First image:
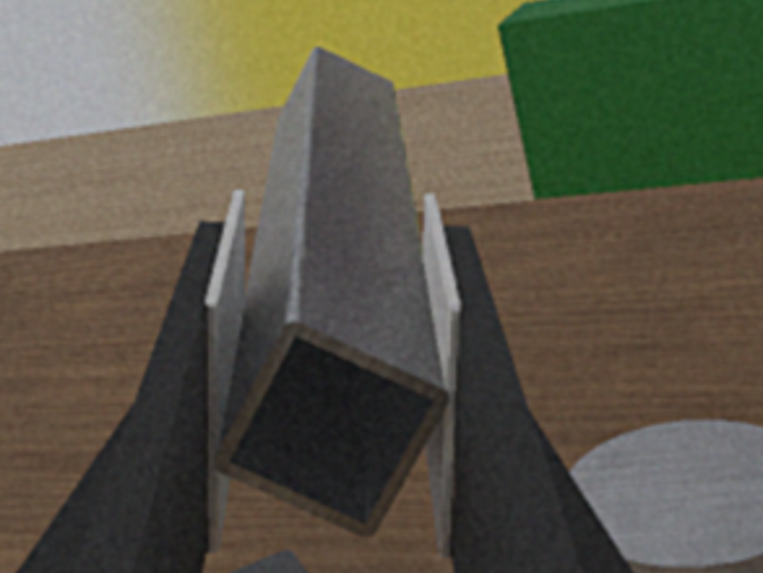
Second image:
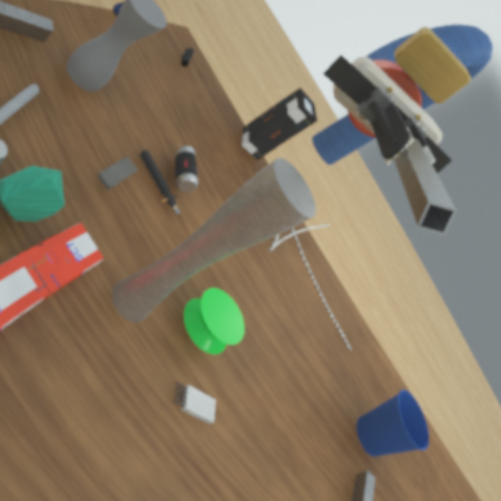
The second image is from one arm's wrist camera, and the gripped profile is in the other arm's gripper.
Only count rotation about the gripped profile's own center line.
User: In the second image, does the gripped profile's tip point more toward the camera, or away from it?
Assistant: toward
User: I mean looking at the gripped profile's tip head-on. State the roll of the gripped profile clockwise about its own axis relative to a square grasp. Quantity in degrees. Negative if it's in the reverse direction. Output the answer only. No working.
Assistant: -26
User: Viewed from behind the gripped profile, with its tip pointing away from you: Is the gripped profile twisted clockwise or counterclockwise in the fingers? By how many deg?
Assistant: 26 deg clockwise
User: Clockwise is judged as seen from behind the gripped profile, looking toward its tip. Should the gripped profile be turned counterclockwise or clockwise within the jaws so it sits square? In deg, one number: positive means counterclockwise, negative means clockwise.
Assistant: +26
